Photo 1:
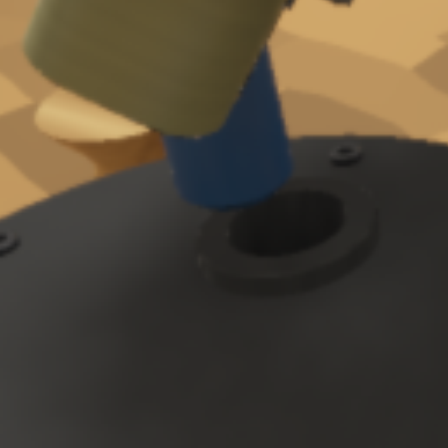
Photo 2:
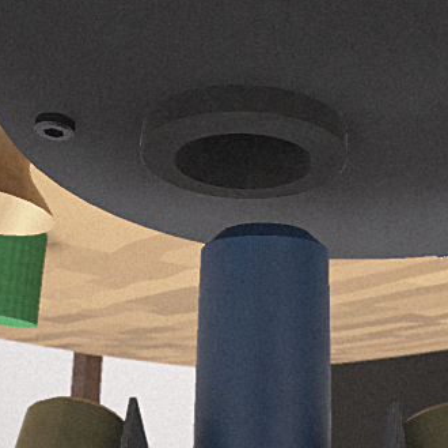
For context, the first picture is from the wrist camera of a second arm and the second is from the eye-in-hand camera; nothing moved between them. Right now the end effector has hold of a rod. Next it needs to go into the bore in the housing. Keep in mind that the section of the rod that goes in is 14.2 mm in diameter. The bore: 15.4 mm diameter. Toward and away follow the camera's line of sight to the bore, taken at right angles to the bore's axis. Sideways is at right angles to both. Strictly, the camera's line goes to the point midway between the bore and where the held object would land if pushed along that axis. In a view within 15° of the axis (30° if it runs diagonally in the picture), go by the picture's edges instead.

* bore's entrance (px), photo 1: (287, 222)
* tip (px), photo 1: (238, 188)
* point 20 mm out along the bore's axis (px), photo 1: (257, 85)
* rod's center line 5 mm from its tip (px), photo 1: (230, 154)
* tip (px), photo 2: (265, 236)
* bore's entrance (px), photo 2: (243, 164)
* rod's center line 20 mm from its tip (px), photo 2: (262, 417)
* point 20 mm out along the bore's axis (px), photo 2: (238, 347)
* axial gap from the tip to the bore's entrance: 7.0 mm
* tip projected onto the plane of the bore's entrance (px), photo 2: (265, 178)
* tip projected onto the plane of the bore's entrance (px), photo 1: (250, 234)
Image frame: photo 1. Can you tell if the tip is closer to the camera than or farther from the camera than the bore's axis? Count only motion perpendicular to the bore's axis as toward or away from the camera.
closer
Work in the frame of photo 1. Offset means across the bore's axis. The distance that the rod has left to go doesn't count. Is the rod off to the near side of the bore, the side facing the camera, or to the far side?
near
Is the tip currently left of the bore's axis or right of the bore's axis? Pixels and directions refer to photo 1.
left
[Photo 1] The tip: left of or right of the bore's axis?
left
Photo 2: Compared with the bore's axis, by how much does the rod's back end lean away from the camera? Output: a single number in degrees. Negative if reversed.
0.0
